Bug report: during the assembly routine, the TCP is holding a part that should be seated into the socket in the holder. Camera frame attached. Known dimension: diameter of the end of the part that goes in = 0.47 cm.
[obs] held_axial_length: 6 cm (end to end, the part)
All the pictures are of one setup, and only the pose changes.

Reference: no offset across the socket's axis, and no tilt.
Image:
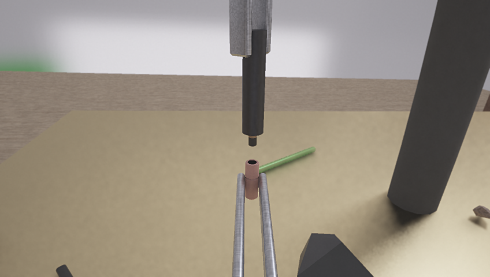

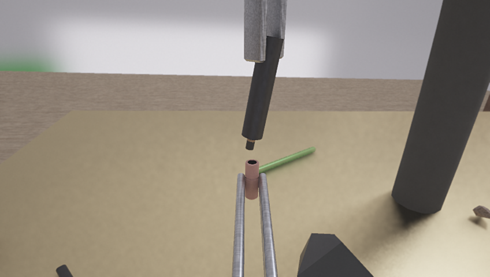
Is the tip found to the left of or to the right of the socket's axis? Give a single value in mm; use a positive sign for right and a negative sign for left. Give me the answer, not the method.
-1.7
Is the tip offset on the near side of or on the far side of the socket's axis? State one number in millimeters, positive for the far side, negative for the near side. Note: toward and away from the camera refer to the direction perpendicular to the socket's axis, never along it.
-0.4
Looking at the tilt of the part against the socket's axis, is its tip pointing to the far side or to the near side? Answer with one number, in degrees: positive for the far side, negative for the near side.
-2
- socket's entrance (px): [252, 162]

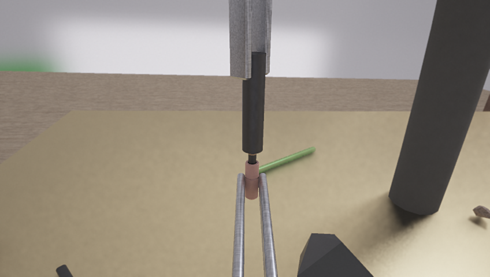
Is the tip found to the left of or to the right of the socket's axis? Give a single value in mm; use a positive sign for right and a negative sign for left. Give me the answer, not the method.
0.0
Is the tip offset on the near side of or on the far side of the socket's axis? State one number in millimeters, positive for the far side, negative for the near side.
+0.1
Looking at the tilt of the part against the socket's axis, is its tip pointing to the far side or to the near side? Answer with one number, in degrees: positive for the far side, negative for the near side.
0
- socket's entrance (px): [252, 162]
